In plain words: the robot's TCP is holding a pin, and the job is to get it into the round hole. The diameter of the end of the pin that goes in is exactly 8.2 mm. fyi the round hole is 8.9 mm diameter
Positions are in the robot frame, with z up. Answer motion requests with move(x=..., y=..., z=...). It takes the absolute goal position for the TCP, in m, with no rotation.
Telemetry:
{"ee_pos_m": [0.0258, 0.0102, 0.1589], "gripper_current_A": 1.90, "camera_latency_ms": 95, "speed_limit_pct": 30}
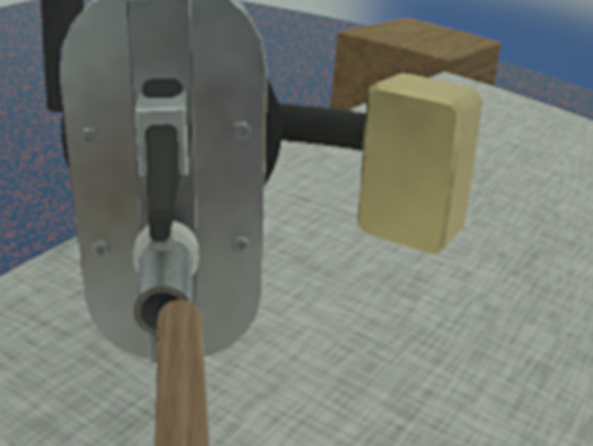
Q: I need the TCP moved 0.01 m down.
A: move(x=0.0258, y=0.0102, z=0.1489)
